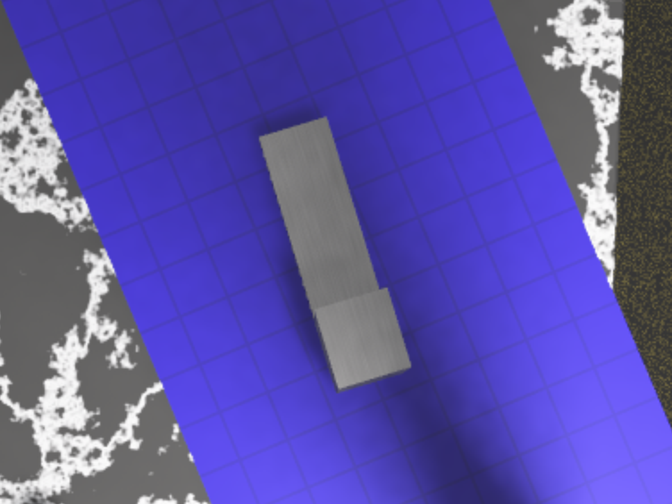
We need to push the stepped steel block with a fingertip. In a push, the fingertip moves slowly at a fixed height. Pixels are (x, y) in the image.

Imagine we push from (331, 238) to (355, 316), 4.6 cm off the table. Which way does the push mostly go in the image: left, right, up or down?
down

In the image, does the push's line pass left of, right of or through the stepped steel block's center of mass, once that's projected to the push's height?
Through it

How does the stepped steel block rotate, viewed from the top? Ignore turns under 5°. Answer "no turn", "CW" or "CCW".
no turn
